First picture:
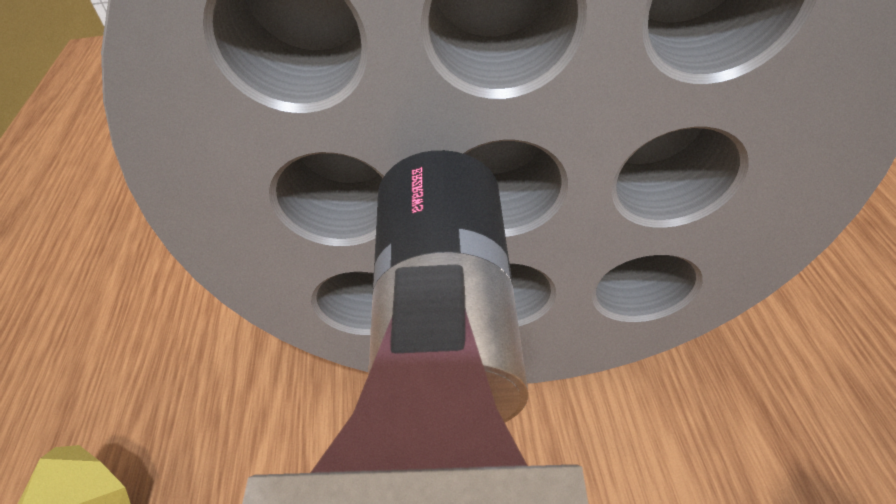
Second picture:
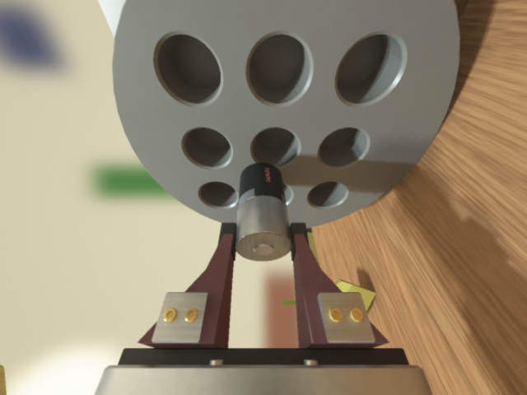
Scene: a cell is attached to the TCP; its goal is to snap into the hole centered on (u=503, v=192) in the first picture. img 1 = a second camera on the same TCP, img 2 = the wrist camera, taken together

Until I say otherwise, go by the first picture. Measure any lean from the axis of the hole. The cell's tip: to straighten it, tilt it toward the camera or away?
Away, by 2°.

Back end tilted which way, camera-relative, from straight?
Away from the camera.

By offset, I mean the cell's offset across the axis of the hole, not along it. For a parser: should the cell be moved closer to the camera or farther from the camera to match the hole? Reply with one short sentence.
It should be moved farther from the camera.

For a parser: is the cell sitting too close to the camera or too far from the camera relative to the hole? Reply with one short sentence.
It is too close to the camera.

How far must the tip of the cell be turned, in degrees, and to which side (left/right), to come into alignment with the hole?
2 degrees, right

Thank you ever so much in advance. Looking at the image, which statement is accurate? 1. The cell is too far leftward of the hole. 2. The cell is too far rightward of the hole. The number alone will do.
1

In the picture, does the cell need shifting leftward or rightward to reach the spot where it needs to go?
It needs shifting rightward.

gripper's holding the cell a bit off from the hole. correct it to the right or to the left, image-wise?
to the right
